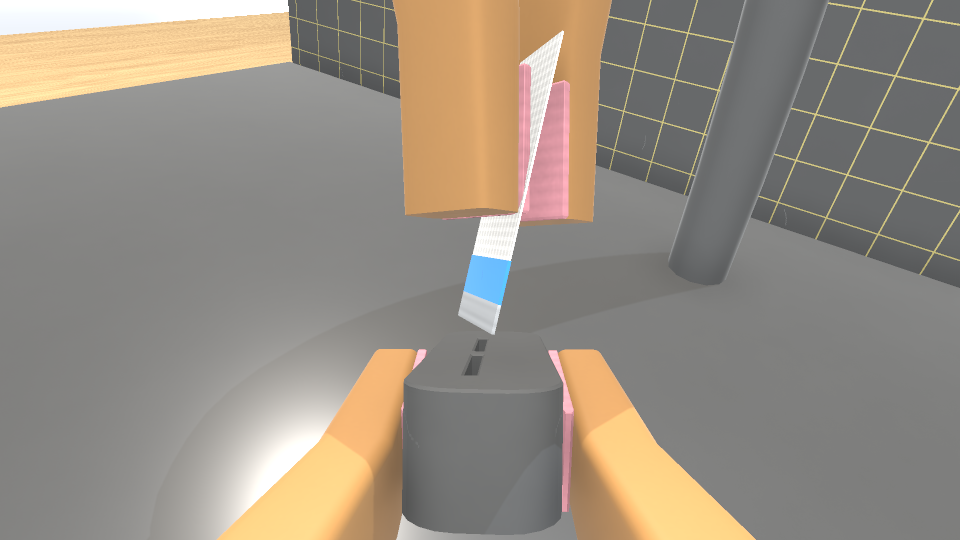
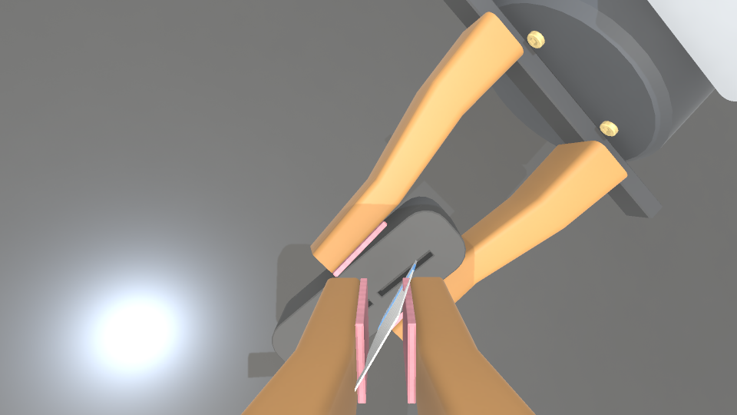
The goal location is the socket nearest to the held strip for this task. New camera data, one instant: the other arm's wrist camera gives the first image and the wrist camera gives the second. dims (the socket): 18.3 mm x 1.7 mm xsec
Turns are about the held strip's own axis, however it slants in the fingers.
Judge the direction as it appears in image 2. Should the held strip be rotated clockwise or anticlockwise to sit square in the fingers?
Anticlockwise
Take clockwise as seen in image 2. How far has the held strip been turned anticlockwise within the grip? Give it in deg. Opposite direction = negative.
-29.6
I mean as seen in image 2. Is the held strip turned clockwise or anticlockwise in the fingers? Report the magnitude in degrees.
Clockwise, 29.6°
